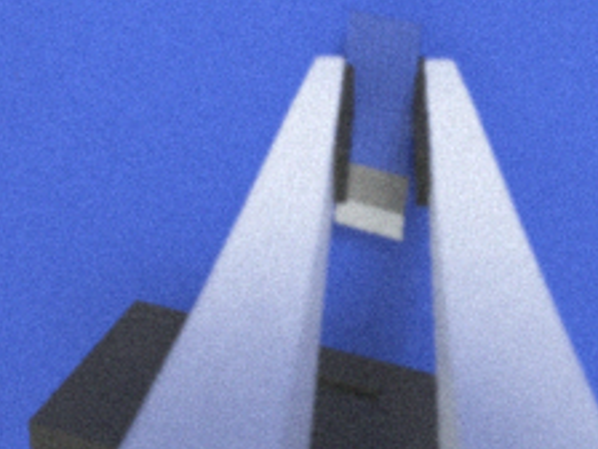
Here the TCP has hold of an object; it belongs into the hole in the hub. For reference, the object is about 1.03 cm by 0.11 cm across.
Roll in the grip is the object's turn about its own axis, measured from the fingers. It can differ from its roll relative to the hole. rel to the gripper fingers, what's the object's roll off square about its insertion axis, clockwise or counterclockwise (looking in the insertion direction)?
clockwise
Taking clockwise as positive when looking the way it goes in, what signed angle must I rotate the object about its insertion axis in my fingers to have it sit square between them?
-19°
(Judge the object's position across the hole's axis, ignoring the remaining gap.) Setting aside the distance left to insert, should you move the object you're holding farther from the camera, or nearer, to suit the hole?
Farther
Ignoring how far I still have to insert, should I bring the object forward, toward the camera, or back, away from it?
I should bring it back.
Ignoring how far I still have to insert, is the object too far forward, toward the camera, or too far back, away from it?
It's too far forward.
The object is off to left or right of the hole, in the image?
Right
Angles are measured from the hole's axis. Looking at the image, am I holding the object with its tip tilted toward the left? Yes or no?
Yes
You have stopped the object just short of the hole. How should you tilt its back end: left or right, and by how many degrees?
Left, 3°
